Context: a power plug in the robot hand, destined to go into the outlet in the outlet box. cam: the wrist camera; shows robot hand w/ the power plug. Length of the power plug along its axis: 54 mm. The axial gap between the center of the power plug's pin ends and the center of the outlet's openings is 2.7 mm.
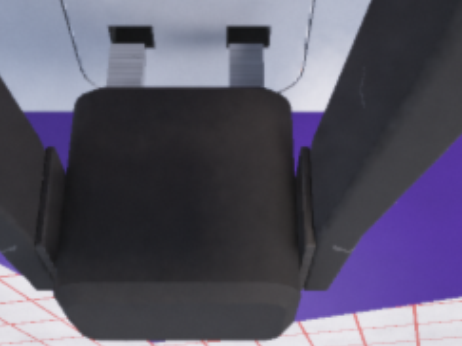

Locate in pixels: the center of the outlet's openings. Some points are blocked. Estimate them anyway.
x=190, y=37

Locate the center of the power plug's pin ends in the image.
x=187, y=48

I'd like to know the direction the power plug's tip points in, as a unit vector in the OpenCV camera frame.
[0.00, -0.91, 0.42]

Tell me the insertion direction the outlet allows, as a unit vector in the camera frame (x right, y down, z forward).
[0.00, -0.91, 0.42]

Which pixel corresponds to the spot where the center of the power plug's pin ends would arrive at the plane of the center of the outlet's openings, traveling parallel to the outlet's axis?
x=187, y=37

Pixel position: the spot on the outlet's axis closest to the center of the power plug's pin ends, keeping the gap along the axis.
x=189, y=48

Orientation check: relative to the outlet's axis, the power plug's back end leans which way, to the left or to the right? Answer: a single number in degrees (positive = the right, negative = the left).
0

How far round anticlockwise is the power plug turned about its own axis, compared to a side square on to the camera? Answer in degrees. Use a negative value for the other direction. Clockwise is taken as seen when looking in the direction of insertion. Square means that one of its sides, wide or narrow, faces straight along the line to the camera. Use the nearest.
4
